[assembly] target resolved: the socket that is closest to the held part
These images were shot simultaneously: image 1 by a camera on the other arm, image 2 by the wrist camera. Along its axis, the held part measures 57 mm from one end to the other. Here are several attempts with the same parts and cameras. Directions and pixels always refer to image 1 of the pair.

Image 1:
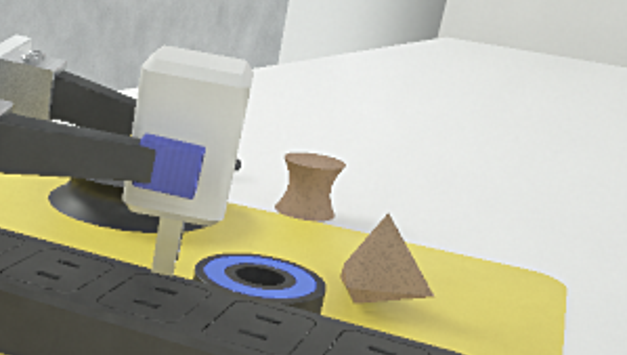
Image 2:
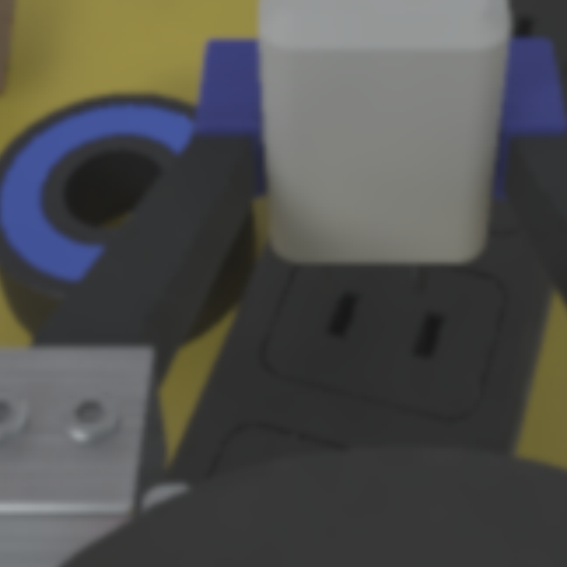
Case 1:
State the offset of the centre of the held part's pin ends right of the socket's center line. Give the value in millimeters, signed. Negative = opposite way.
1.6
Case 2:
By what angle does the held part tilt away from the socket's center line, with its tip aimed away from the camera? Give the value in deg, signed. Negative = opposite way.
2
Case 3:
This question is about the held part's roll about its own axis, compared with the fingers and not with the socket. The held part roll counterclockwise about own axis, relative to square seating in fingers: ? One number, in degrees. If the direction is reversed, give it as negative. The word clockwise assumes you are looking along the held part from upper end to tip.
0
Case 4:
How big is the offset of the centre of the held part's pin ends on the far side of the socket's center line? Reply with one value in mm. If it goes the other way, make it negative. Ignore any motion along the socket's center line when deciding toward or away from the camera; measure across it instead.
1.5
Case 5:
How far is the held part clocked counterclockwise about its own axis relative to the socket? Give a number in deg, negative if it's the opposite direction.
17
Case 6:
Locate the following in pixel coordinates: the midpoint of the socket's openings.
(155, 296)
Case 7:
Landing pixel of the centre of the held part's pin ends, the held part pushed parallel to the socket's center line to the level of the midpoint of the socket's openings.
(161, 295)

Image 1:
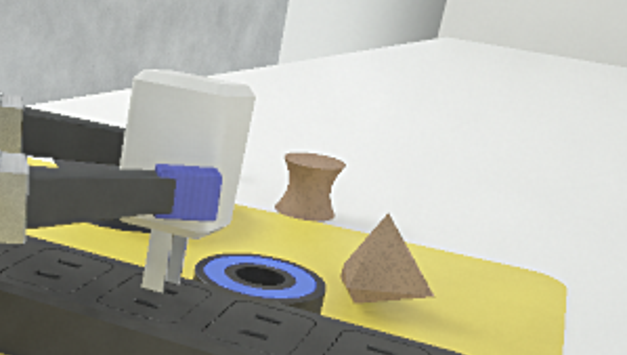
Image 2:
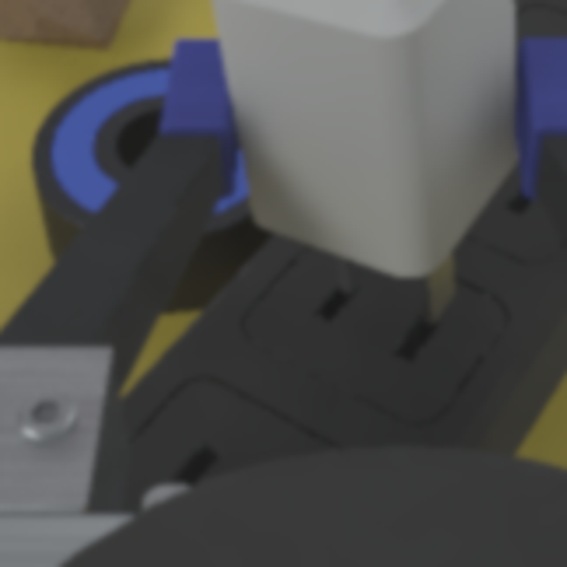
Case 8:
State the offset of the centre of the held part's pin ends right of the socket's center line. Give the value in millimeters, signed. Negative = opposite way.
1.2
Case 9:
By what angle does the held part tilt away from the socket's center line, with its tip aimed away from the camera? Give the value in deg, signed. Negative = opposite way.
-6
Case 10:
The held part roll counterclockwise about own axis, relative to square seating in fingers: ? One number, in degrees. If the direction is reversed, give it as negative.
-32
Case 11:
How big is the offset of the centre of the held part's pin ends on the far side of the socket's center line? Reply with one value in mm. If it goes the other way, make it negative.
-2.8
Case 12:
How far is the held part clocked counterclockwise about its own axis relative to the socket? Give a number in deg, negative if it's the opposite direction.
2
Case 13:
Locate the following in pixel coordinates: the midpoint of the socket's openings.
(155, 296)
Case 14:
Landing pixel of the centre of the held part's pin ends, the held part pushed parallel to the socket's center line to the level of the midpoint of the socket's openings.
(159, 300)

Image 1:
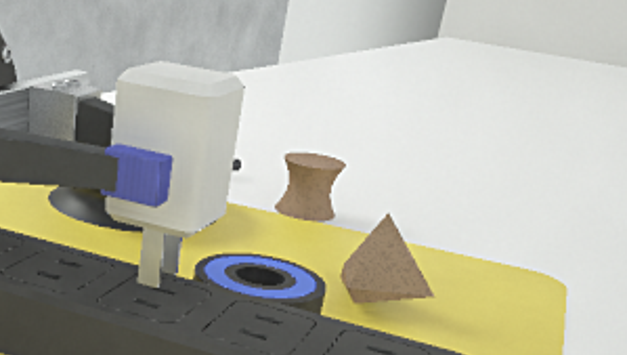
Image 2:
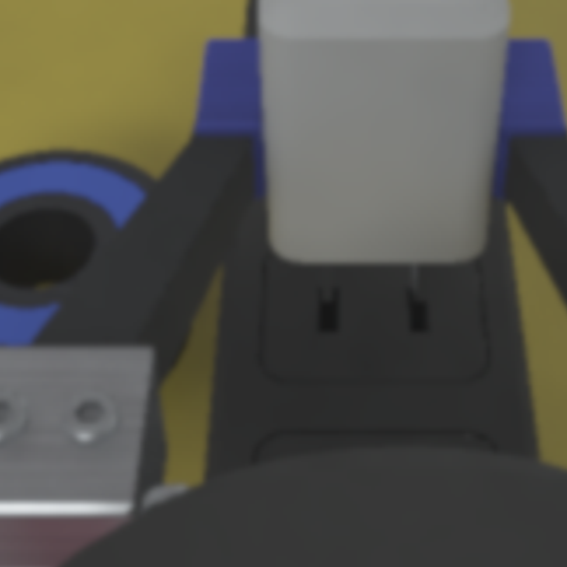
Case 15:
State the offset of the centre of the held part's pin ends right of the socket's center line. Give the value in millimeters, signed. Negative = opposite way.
0.0
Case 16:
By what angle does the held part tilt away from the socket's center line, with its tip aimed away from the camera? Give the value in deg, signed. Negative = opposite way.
0
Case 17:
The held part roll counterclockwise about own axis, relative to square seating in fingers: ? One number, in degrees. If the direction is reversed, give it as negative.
0
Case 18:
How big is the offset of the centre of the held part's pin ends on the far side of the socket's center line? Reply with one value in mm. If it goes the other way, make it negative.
0.0
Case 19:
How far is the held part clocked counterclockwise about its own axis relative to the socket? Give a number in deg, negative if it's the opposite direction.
0
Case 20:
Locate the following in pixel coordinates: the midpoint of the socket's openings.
(155, 296)
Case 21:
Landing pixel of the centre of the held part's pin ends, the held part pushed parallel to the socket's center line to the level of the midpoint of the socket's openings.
(155, 296)

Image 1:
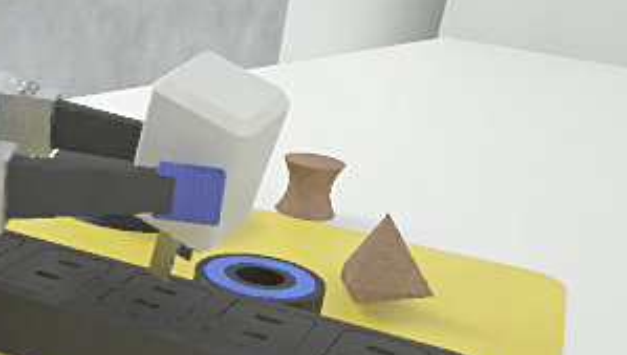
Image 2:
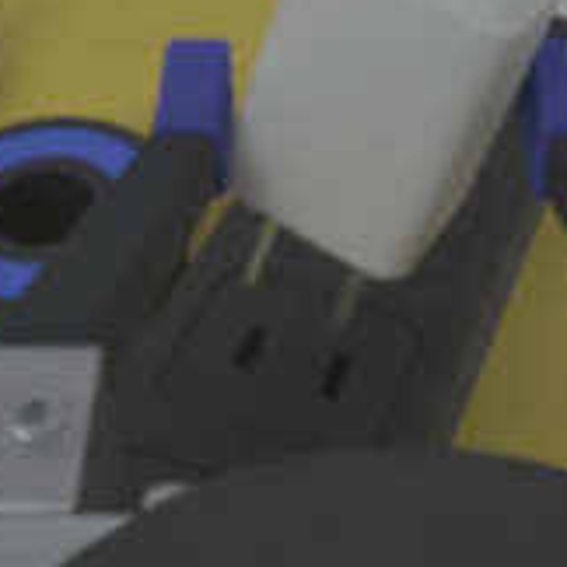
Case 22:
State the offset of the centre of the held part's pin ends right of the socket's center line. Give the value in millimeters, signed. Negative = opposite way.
2.9
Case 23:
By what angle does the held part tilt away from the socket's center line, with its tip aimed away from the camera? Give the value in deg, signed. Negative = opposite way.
19
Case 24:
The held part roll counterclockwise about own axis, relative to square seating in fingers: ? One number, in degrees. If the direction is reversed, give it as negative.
-25
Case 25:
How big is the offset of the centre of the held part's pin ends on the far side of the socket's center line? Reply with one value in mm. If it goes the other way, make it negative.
-1.1
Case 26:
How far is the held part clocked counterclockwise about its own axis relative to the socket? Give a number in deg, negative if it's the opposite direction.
-5
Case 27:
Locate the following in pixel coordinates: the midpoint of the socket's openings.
(155, 296)
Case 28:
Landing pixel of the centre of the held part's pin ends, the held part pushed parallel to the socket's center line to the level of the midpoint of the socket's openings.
(165, 299)

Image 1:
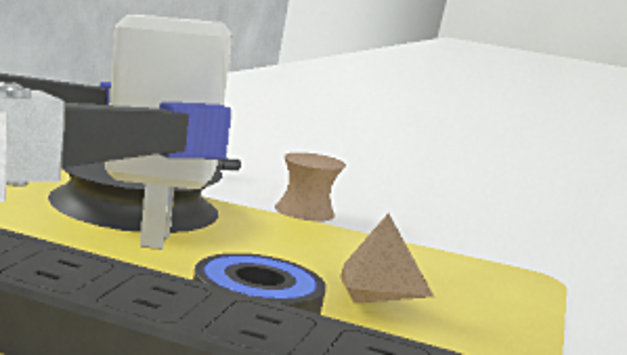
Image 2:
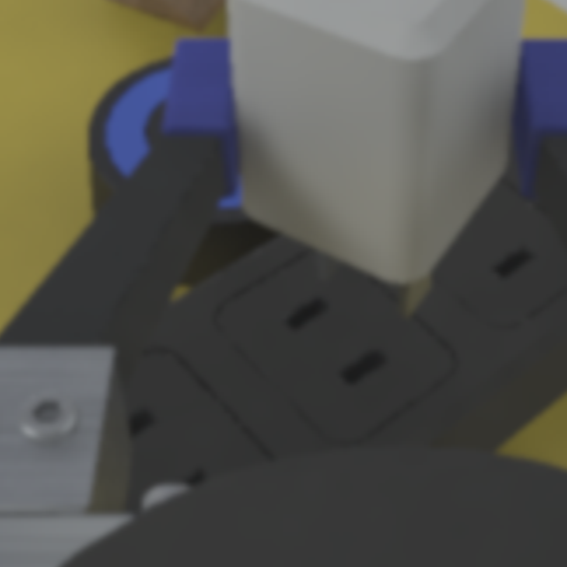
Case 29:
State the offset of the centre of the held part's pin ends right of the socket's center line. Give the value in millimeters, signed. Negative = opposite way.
-2.1
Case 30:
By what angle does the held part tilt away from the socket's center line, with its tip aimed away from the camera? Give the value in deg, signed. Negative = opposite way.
-5
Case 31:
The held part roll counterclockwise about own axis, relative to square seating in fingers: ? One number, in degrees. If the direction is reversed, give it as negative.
-32
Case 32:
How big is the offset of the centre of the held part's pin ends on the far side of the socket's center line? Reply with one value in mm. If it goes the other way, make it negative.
-5.3
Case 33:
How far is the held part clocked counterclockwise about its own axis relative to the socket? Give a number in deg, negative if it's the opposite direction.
17
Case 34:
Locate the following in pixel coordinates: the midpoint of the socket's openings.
(155, 296)
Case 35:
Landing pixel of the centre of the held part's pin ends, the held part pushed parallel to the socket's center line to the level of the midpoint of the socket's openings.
(147, 302)

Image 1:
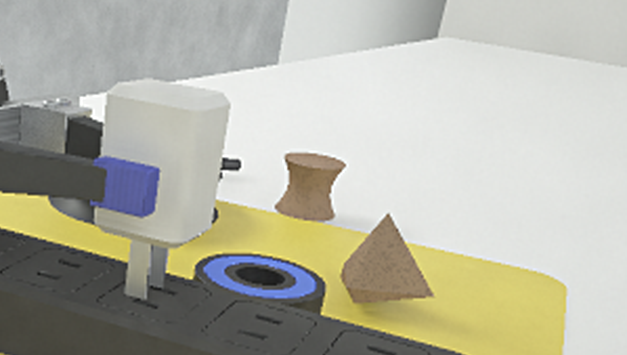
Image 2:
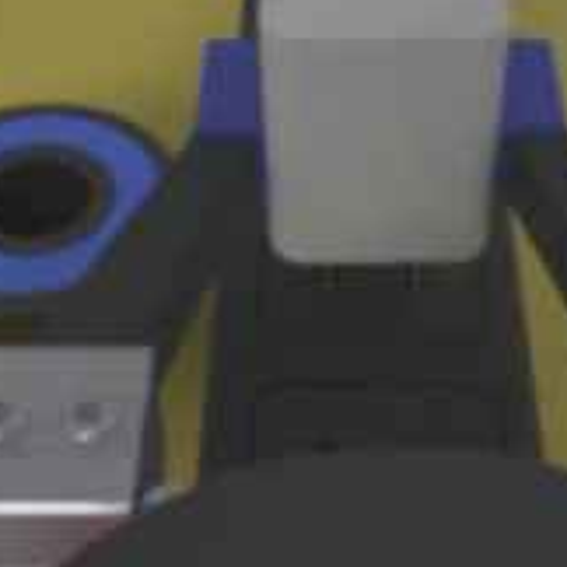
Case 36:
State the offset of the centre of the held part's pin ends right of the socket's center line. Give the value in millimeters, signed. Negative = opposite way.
-3.4
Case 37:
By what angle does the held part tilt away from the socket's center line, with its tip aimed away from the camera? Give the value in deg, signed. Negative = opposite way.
-3
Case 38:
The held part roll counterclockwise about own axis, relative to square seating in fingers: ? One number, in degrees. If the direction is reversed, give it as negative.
1
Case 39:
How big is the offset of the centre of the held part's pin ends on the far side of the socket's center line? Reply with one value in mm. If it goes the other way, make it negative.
1.4
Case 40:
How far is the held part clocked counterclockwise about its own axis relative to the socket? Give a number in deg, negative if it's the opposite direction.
1
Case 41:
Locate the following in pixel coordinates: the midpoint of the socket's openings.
(155, 296)
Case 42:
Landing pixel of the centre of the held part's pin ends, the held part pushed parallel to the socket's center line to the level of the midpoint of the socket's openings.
(144, 293)
